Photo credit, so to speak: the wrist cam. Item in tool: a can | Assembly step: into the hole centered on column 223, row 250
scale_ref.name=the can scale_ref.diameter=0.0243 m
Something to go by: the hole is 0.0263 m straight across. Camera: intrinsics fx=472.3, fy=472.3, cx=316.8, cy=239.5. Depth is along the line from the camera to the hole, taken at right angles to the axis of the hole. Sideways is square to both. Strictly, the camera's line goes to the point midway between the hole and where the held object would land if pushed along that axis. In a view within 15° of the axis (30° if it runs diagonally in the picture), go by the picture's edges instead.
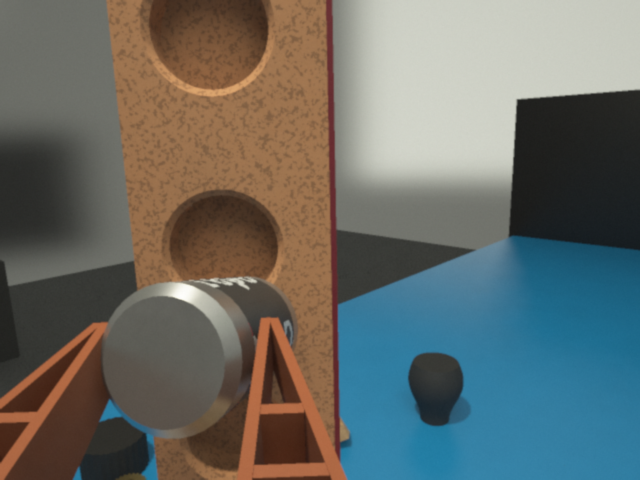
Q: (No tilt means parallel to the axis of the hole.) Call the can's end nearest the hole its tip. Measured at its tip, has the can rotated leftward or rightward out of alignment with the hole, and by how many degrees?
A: Rightward, 18°
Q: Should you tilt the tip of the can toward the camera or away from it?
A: toward
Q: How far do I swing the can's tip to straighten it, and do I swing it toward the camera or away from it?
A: 9°, toward the camera
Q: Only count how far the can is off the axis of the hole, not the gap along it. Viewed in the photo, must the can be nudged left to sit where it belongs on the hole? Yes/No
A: Yes
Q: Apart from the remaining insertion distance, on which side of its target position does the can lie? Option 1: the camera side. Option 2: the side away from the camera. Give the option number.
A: 2
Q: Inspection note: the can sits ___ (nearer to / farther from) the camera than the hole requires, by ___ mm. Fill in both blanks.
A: Farther from, 14.2 mm
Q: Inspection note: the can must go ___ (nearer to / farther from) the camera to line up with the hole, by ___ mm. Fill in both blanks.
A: Nearer to, 14.2 mm
